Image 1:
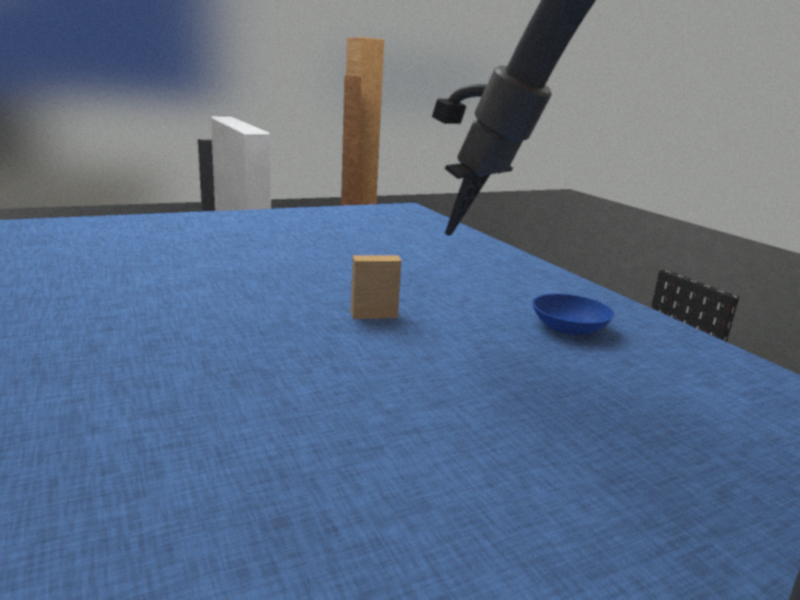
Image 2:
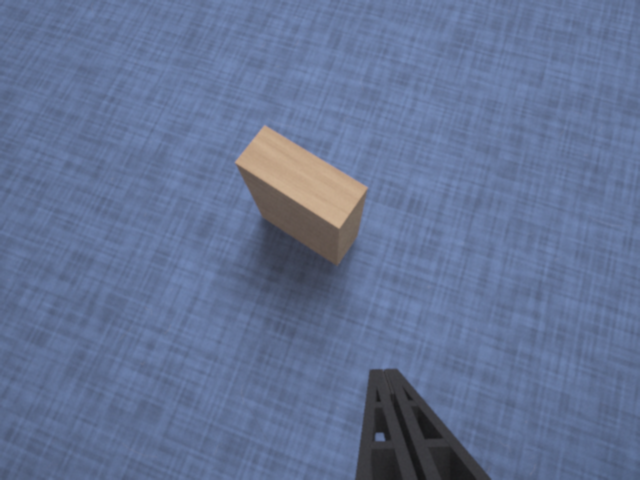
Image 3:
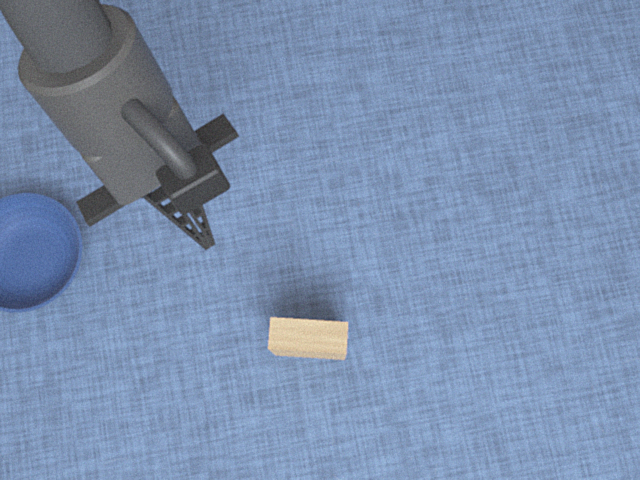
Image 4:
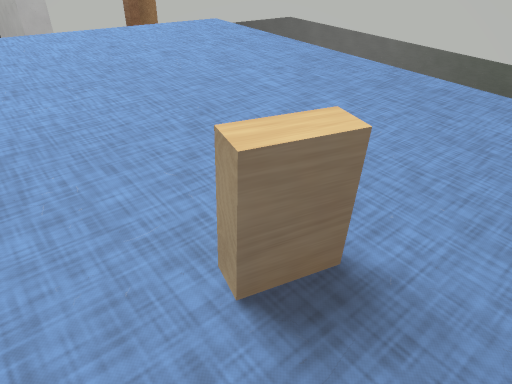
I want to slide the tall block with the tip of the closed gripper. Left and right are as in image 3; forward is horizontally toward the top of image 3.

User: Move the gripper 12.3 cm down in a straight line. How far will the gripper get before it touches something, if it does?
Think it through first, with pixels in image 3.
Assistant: Path of the gripper's tip: (209, 244) to (230, 272)
Height above the table: 13.4 cm to 1.1 cm
Nothing is in the way.
Answer: All the way
